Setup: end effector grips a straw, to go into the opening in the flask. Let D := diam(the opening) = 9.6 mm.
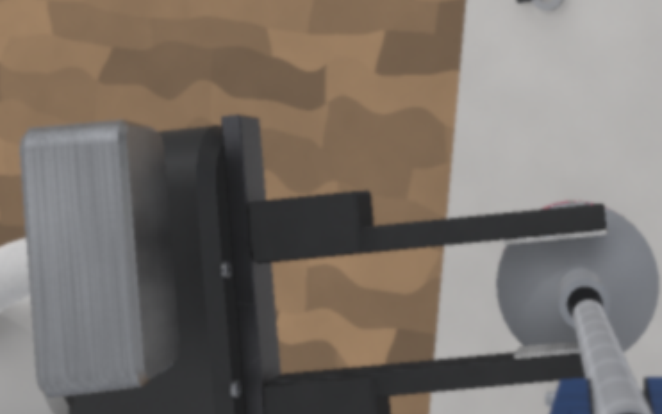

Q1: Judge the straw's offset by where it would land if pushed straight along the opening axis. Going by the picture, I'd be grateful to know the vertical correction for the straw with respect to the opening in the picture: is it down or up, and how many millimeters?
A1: Up, 2.1 mm
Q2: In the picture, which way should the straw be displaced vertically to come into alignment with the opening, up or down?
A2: Up
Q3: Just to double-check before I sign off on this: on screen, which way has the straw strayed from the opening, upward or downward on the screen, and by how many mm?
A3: Downward, 2.1 mm
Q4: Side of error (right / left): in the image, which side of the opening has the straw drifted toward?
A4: Right
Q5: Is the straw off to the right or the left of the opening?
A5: It's off to the right.
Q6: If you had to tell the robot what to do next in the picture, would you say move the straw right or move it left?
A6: I'd say move it left.
